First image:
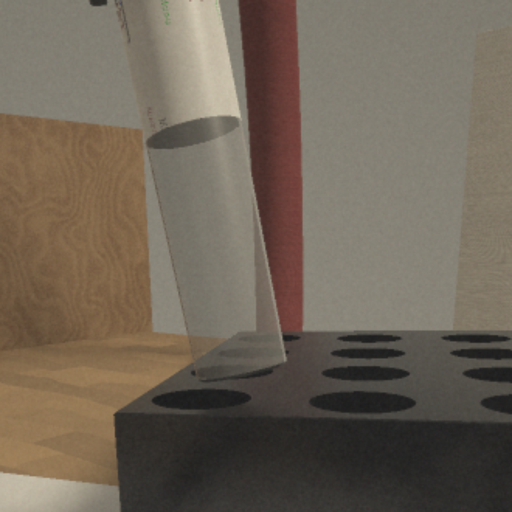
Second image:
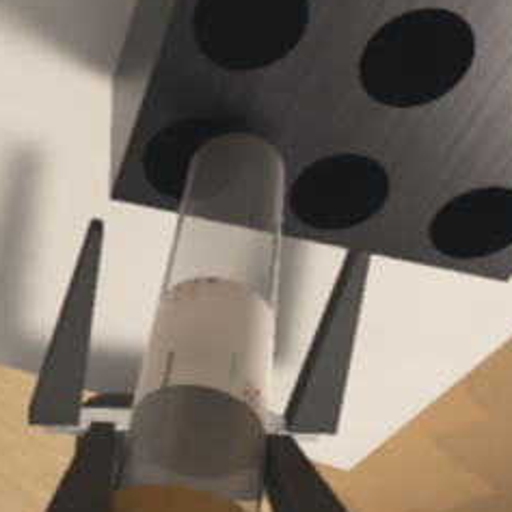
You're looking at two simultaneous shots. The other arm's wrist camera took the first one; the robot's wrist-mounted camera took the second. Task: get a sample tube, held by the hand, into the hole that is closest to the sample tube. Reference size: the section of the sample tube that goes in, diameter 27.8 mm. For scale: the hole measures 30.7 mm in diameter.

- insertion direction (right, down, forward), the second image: [0.05, -0.69, 0.72]
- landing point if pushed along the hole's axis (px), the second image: (234, 158)
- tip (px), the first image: (242, 373)
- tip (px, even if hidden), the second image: (236, 172)
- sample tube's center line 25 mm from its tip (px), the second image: (229, 219)
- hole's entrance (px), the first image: (201, 398)
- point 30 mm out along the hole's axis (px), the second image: (198, 225)
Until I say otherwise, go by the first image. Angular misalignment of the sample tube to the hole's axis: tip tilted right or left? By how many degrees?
11° right
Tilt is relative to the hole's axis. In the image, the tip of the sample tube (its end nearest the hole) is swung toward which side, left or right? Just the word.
right
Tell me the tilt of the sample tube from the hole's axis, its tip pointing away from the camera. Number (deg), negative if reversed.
-5
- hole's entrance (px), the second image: (192, 161)
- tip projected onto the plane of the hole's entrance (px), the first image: (242, 396)
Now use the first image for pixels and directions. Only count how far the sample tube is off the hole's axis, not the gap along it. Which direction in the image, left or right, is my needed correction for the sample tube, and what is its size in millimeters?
Left, 13 mm
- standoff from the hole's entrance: 7 mm
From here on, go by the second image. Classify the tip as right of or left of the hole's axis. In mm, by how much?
13 mm right
